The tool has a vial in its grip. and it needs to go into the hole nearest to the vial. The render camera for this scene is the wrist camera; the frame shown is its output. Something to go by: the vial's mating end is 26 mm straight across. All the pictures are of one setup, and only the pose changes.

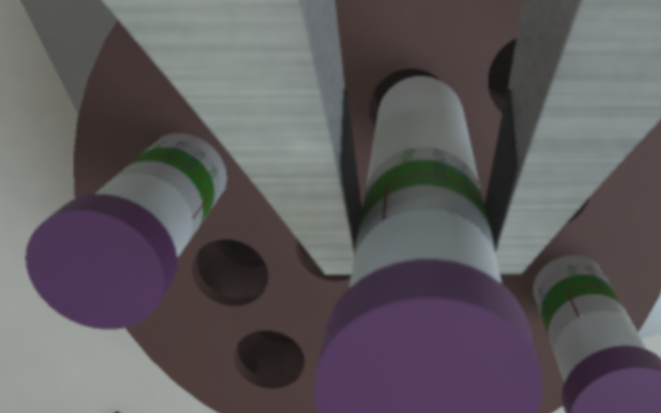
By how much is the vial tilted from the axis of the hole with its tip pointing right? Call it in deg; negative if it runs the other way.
+1

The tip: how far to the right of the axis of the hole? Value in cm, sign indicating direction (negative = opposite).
+0.3
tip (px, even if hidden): [420, 118]

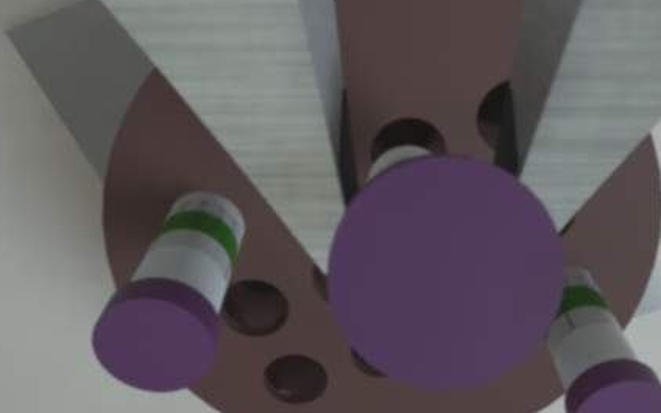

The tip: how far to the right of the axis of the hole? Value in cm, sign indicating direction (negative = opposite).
-0.2

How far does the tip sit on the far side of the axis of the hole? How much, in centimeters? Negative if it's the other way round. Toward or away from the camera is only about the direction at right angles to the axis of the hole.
+0.2
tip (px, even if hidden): [408, 187]

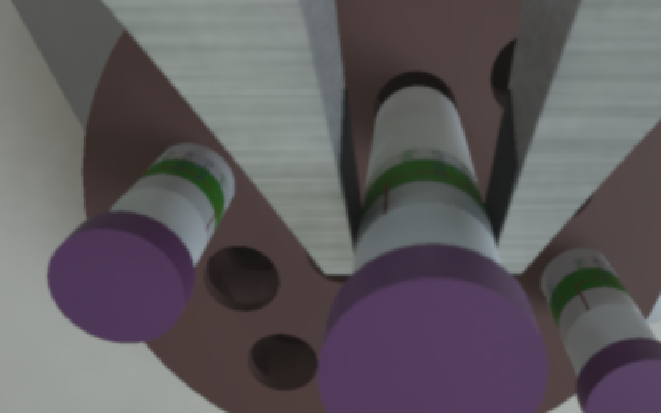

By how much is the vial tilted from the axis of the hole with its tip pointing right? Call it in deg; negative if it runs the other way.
+1

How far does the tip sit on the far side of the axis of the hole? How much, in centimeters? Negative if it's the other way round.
+0.2
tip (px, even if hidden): [417, 128]
